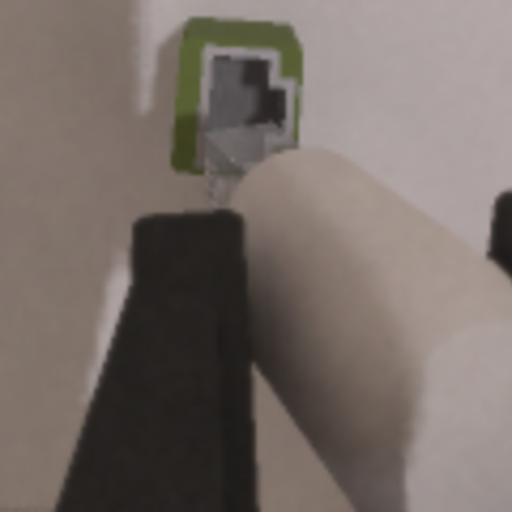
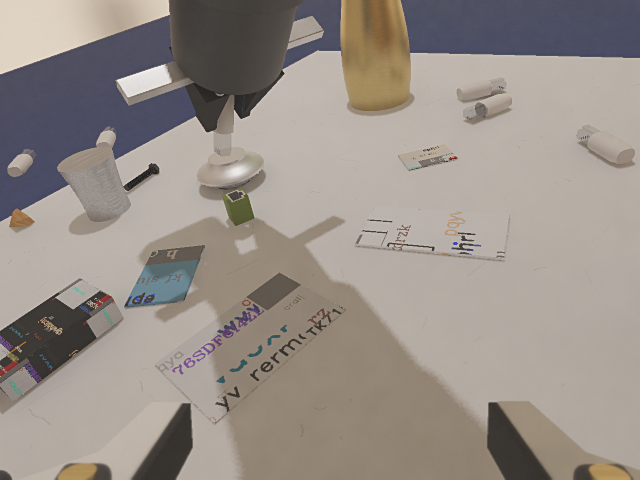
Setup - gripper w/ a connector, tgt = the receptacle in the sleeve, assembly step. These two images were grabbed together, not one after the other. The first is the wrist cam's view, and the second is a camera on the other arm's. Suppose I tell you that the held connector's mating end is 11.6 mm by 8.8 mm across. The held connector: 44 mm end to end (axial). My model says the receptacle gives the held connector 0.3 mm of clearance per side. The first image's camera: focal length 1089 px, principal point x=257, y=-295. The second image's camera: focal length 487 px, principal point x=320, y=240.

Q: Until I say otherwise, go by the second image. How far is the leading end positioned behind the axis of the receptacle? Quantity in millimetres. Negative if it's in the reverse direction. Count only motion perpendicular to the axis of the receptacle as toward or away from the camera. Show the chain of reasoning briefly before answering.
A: The second image: leading end at x=221, y=153, receptacle at x=234, y=195
The first image: leading end at x=240, y=192, receptacle at x=237, y=108
Let g be the gap along the axis, d the offset away from the second image's camera, and s the offset to the right in the second image
s ≈ 0.0 mm
In the second image it looks 29.0 mm out along the axis: 0.89 g + 0.46 d = 29.0
In the first image it looks 7.1 mm out along the axis: 0.21 g - 0.93 d + 0.31 s = 7.1
Solving: g = 32.7 mm, d = -0.2 mm
Answer: -0.2

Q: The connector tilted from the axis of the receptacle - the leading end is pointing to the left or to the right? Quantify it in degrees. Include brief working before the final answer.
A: Leading end at x=221, y=153
20 mm back along its center line: x=222, y=123
If it were straight, that would be at x=213, y=125
The difference has a component of 9.3 px to the right
At about 1.58 px/mm, that's 9.3 / 1.58 = 5.9 mm
Its tail end leans asin(5.9 / 20) = 17° that way, so its leading end points to the left
Answer: 17° left

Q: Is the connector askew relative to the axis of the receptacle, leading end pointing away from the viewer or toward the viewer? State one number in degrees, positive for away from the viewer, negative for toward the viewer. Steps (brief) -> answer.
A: Leading end at x=221, y=153
20 mm back along its center line: x=222, y=123
If it were straight, that would be at x=213, y=125
The difference has a component of 0.6 px away from the viewer
At about 0.54 px/mm, that's 0.6 / 0.54 = 1.1 mm
Its tail end leans asin(1.1 / 20) = 3° that way, so its leading end points toward the viewer
Answer: -3
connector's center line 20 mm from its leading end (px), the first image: x=323, y=277
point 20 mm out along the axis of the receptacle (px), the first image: x=239, y=152
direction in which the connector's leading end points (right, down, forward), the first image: [-0.32, 0.11, 0.94]
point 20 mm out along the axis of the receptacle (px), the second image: x=227, y=170
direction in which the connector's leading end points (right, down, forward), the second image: [-0.11, 0.88, 0.46]
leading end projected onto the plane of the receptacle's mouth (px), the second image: x=234, y=196
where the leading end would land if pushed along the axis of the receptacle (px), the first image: x=237, y=110
